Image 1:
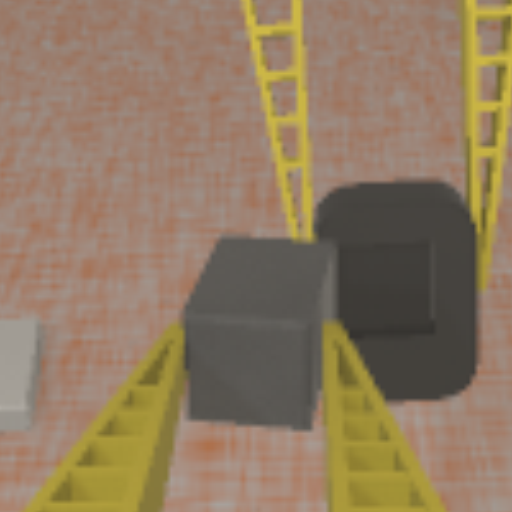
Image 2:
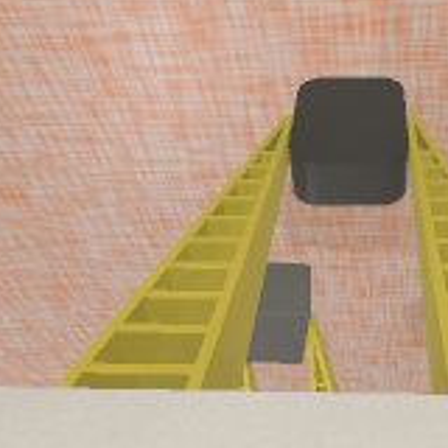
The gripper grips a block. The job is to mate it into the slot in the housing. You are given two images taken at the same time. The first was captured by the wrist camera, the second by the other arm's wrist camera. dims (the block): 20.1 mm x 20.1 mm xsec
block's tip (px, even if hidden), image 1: (278, 287)
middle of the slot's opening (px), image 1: (385, 291)
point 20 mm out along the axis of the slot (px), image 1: (391, 327)
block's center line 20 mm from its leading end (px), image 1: (258, 342)
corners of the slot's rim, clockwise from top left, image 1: (332, 247), (435, 241), (436, 334), (336, 339)
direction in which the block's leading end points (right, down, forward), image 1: [0.21, -0.50, 0.84]
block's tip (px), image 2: (279, 286)
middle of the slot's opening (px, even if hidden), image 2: (342, 166)
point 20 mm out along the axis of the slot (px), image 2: (344, 215)
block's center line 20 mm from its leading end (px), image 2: (275, 320)
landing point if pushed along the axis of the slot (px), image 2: (269, 200)
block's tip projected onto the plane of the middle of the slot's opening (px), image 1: (281, 226)

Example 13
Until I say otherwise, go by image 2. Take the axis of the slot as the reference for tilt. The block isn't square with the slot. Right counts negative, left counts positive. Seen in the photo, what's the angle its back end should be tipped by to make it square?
-8°

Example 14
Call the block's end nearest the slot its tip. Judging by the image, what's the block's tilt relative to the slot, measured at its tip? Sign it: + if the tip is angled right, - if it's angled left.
8°

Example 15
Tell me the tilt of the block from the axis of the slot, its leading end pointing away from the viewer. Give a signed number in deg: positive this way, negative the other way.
-7

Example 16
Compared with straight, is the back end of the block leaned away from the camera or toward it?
Away from the camera

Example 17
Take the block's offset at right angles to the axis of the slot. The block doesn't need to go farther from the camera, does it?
Yes, it does.

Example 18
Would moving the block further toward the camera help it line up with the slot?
No

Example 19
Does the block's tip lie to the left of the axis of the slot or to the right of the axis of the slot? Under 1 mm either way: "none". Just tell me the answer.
left

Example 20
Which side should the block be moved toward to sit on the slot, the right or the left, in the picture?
right

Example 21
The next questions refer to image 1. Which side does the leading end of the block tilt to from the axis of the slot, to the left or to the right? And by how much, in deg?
9° right

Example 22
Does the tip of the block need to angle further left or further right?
Further left
